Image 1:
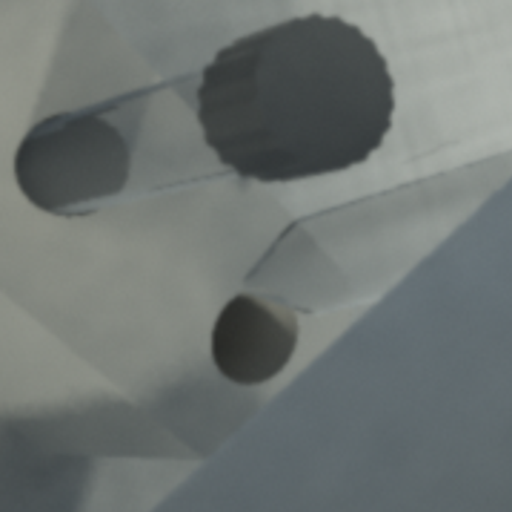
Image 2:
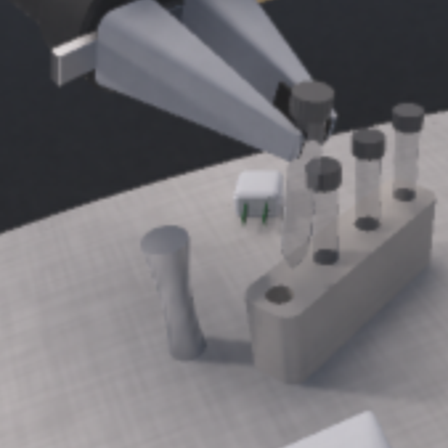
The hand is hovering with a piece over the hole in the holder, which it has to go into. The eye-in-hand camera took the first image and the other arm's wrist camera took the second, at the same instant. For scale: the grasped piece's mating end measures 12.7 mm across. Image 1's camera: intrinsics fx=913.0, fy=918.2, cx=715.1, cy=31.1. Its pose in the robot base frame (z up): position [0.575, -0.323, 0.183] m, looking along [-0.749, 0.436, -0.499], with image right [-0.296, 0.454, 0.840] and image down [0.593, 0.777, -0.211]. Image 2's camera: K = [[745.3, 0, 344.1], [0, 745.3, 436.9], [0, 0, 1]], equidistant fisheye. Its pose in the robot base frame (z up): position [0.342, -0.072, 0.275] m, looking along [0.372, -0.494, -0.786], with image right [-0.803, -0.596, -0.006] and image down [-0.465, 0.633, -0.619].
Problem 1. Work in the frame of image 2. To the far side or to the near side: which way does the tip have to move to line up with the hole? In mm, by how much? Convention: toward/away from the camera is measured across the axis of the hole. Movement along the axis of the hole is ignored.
near side, 7 mm
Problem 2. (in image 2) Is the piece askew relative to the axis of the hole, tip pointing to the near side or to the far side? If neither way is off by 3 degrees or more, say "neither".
far side
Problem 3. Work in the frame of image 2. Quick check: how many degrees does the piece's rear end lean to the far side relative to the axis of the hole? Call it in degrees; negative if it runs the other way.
-7
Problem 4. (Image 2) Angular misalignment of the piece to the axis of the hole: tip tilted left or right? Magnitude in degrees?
left, 7 degrees
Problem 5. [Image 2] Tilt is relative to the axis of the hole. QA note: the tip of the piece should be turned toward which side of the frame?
Right
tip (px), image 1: (253, 282)
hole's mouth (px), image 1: (256, 335)
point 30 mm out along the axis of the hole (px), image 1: (394, 324)
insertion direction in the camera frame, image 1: [-0.84, 0.21, 0.50]
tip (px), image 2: (292, 266)
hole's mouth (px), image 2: (279, 294)
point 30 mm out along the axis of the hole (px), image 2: (275, 242)
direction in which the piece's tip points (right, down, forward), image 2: [-0.13, 0.53, 0.84]
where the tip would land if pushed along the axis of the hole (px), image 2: (294, 283)
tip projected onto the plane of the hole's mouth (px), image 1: (210, 288)
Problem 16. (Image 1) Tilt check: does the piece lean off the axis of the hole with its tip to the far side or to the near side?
near side
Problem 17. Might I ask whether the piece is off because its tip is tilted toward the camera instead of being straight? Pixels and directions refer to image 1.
Yes
